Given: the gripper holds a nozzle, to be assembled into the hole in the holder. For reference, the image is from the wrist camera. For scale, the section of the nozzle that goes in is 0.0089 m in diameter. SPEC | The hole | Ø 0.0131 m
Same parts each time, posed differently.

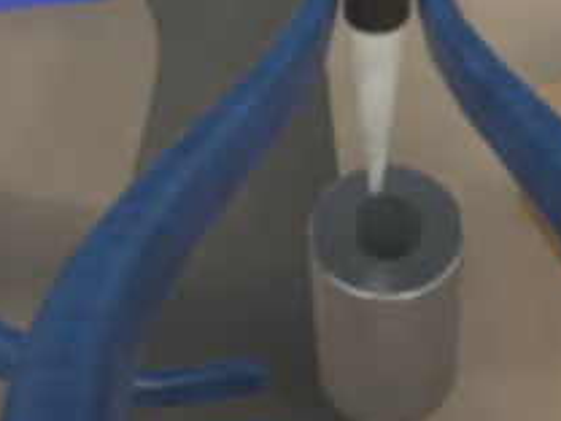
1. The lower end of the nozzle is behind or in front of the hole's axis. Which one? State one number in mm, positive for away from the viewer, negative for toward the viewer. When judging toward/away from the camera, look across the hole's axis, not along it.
-0.8
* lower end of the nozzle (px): (375, 188)
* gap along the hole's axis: 11.5 mm

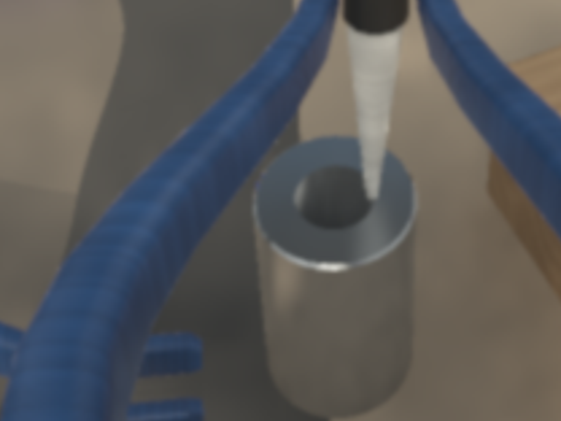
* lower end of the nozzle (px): (372, 194)
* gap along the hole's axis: 0.2 mm

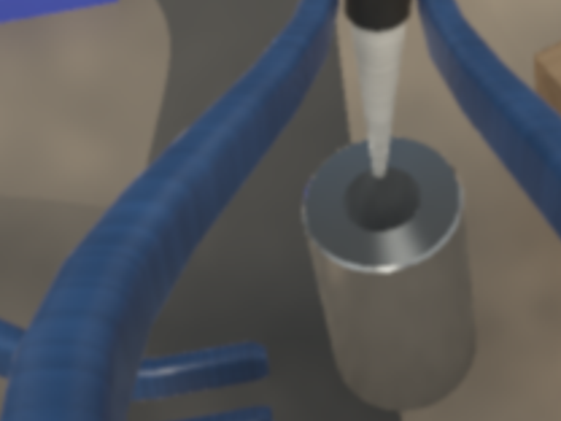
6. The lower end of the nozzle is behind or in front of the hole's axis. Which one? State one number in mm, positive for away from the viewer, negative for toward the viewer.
3.5
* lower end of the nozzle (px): (379, 172)
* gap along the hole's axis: 2.2 mm

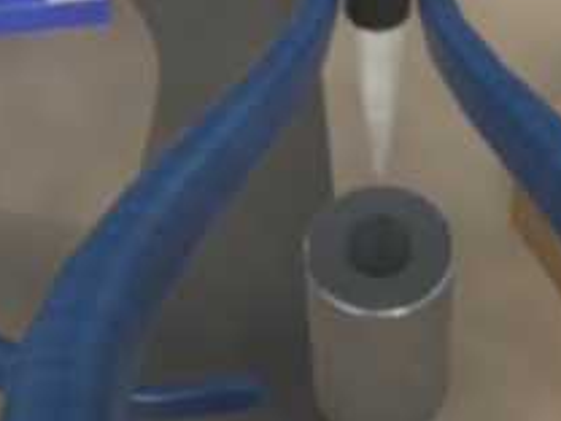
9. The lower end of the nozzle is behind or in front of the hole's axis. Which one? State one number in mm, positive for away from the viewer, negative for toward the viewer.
0.0
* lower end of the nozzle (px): (379, 172)
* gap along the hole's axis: 19.8 mm

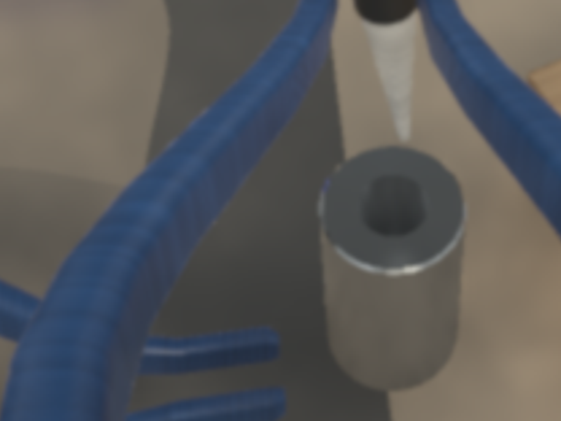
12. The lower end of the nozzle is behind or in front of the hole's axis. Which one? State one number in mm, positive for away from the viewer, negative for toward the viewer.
1.0
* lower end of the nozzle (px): (404, 136)
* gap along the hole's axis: 18.6 mm

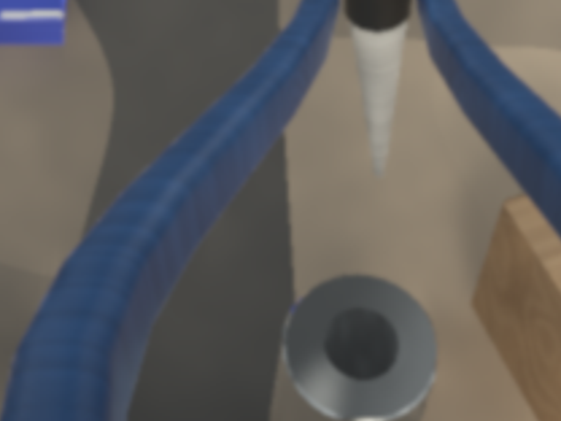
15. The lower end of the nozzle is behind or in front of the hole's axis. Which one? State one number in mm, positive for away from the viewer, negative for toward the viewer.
14.7
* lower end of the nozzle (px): (379, 172)
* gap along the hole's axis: 26.4 mm
